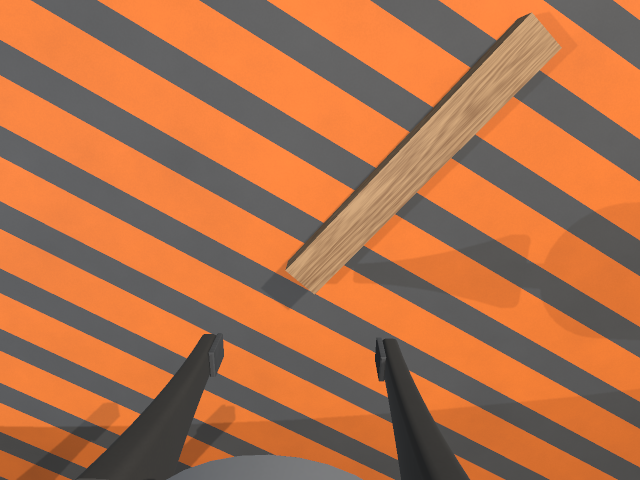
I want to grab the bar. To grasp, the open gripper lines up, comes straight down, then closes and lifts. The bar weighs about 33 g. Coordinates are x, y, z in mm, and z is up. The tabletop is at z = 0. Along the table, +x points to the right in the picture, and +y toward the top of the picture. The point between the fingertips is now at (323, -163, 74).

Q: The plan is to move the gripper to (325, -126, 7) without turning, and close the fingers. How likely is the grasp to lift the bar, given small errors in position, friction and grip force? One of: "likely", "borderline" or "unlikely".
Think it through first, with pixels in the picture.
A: Open fingertips: (251, 220) and (368, 222)
Their height above the table: 7 mm
Way in: a finger hits the bar at (373, 216).
Answer: unlikely

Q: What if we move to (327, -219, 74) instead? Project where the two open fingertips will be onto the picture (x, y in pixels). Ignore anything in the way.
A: (241, 447) and (379, 452)

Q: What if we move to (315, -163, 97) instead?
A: (188, 378) and (361, 383)

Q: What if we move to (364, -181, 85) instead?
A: (318, 397) and (474, 401)

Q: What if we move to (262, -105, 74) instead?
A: (56, 214) and (223, 217)
